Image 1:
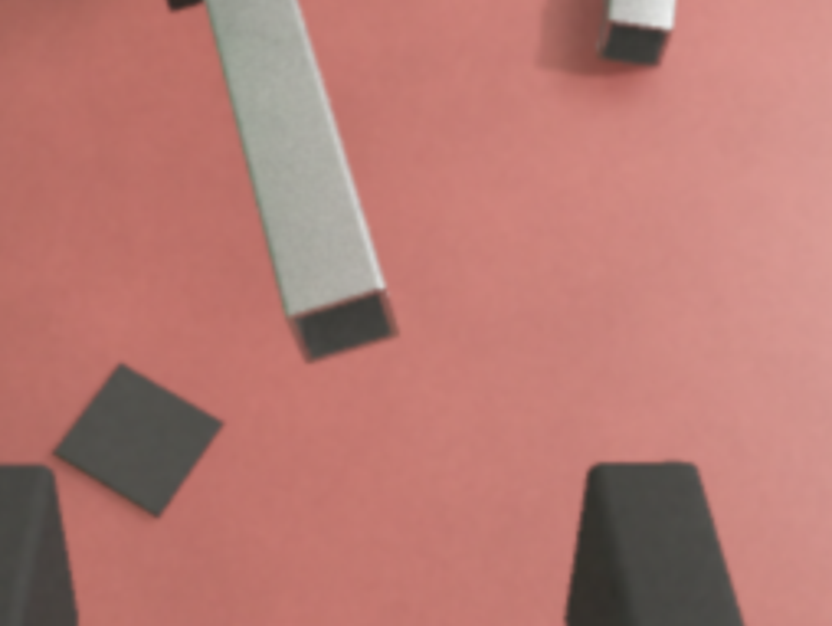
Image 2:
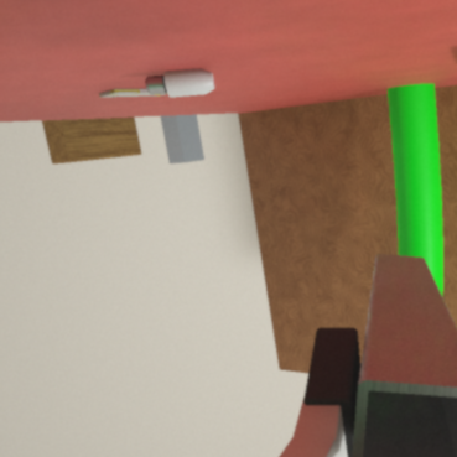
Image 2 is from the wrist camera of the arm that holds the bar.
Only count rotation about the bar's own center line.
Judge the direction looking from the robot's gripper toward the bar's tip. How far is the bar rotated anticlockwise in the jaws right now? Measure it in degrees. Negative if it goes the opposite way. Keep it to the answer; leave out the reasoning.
-6
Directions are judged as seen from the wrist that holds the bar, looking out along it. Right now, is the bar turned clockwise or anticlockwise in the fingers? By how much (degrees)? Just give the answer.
clockwise, 6 degrees
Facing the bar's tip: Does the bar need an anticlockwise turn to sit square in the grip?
no
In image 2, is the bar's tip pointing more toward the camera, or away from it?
away
